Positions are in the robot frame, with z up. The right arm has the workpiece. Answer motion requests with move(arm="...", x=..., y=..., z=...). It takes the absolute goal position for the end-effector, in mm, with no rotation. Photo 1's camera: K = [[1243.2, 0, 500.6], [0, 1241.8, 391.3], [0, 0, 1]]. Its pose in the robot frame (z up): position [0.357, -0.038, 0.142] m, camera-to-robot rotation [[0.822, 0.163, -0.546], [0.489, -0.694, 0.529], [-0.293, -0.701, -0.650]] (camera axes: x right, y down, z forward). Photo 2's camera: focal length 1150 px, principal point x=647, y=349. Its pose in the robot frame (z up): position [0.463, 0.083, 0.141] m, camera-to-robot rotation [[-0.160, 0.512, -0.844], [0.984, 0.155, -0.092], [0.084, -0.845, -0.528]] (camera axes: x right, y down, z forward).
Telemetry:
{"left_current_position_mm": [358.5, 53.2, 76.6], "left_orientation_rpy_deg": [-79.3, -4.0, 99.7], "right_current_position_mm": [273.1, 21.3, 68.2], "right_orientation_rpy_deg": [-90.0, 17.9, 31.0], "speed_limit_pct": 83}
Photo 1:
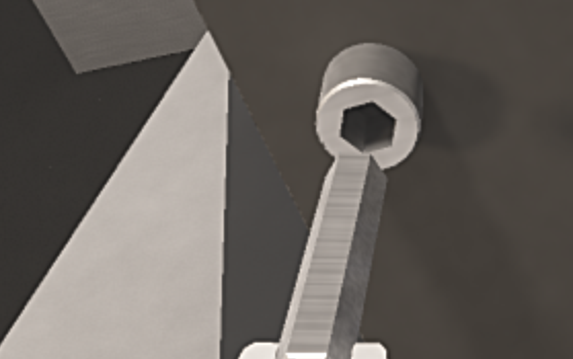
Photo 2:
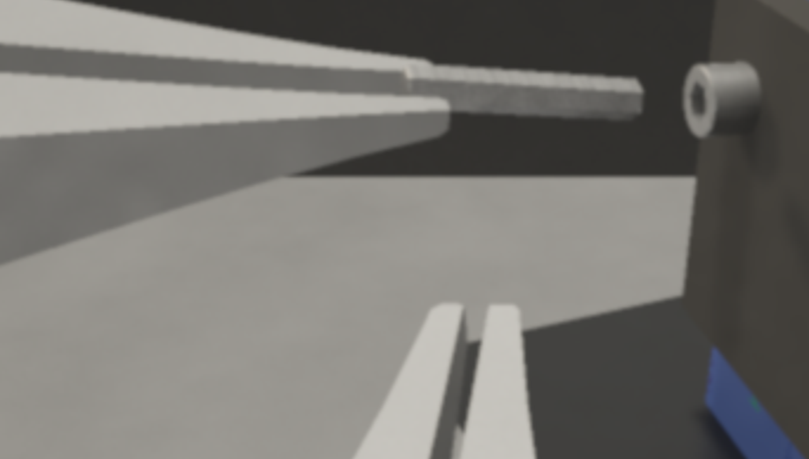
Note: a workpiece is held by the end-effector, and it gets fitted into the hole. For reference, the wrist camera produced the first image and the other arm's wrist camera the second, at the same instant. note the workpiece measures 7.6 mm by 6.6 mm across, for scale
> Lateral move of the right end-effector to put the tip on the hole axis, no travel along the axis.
move(arm="right", x=273.1, y=21.3, z=67.1)
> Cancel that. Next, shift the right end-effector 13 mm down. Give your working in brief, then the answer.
Now at [273.1, 21.3, 68.2]
Move by [0.0, 0.0, -13.0]
x: 273.1 + 0.0 = 273.1
y: 21.3 + 0.0 = 21.3
z: 68.2 - 13.0 = 55.2
So: move(arm="right", x=273.1, y=21.3, z=55.2)
